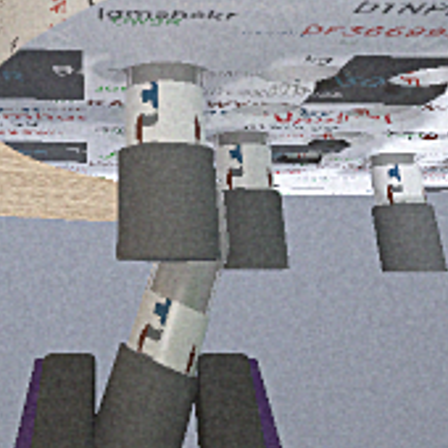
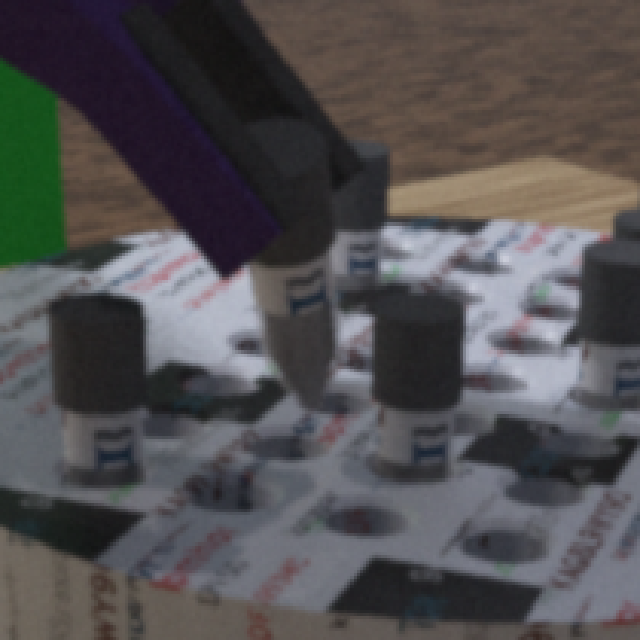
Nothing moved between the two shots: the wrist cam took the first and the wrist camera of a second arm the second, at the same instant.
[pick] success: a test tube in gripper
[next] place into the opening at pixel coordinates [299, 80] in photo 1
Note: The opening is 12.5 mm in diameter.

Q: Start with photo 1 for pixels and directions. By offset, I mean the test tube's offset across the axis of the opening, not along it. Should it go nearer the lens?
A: Yes
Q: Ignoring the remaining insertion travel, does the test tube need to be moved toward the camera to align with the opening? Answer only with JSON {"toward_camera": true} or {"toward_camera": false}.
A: {"toward_camera": true}
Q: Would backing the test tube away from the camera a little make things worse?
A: Yes
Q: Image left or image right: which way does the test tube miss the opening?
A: Image left
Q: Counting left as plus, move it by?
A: -15.4 mm
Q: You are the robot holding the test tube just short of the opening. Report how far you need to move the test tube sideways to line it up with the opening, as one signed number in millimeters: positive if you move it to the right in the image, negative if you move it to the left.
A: +15.4 mm
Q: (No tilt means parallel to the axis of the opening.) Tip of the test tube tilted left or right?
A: Right
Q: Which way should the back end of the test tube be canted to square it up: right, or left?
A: It should be canted right.
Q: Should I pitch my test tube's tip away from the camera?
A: No.
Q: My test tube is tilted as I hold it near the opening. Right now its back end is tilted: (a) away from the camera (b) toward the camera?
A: b
